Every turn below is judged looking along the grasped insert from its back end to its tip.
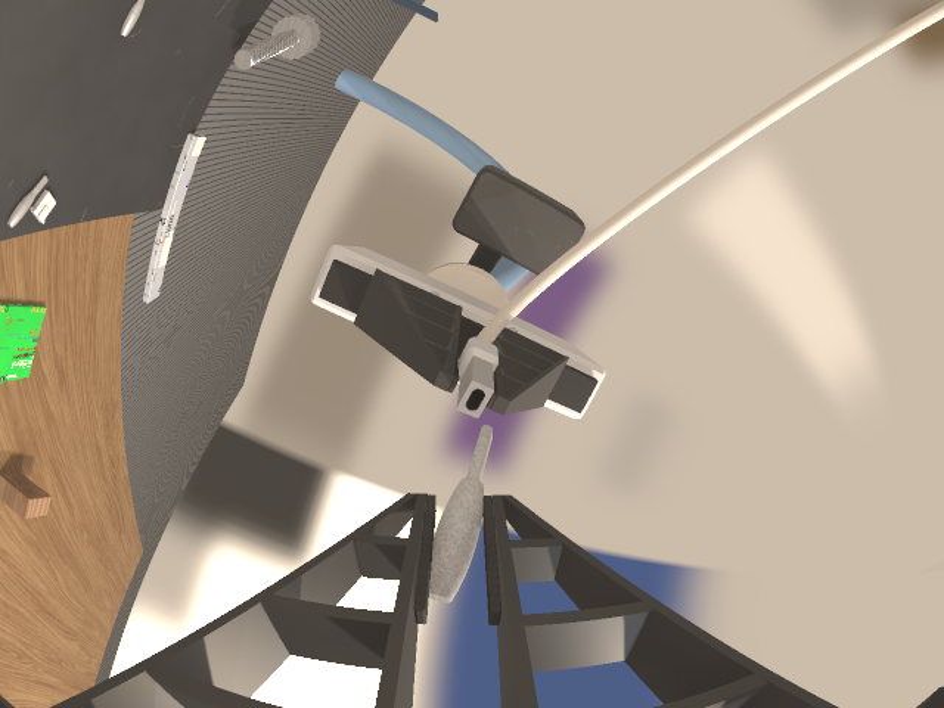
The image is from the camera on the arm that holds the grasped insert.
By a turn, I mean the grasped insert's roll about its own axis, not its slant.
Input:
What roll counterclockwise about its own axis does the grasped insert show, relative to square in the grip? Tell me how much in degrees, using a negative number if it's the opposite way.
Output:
3
